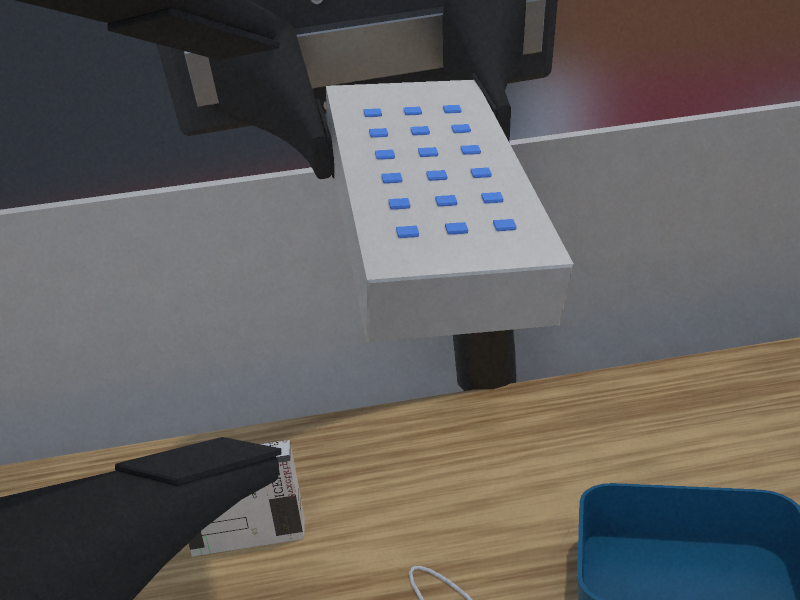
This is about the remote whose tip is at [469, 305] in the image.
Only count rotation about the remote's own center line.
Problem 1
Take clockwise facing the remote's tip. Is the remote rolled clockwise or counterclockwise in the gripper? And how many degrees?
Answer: clockwise, 5 degrees
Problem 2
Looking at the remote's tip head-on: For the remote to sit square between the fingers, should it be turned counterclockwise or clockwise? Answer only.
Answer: counterclockwise
